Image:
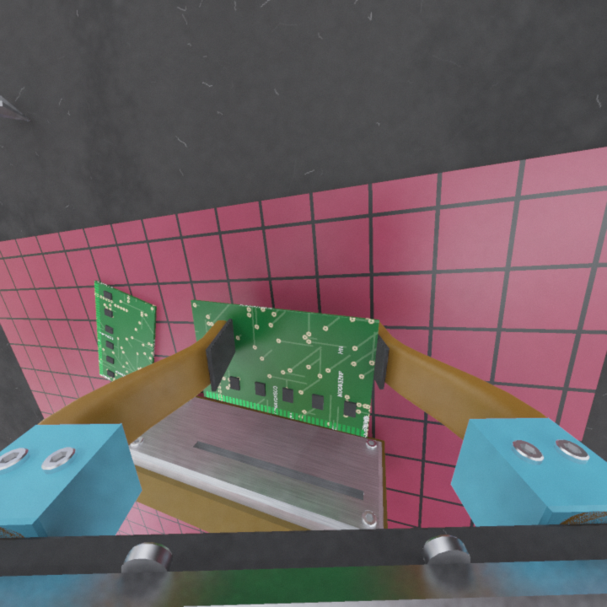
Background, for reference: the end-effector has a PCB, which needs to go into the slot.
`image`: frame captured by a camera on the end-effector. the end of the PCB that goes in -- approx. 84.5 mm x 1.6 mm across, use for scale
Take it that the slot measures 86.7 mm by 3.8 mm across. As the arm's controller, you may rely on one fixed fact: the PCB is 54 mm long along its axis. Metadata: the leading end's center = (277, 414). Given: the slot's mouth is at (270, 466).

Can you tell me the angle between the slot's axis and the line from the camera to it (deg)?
38 degrees

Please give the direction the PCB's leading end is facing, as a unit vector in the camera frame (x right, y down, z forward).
[0.00, 0.96, 0.29]

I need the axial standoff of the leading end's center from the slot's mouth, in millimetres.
23.1 mm

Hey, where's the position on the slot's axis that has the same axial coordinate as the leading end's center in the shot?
(268, 428)

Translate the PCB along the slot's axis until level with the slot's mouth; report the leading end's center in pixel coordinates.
(278, 450)

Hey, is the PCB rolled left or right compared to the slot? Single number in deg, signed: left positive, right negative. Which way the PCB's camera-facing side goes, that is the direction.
+1

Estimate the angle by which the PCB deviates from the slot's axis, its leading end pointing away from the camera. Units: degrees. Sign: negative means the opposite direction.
0

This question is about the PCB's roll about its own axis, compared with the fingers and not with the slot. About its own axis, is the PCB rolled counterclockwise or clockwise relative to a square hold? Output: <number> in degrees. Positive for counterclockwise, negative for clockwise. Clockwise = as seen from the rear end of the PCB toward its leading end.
-19

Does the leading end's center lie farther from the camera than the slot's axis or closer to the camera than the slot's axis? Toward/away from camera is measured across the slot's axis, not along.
farther

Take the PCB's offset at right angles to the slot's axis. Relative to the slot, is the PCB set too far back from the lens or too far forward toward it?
Too far back from the lens, 8.1 mm.
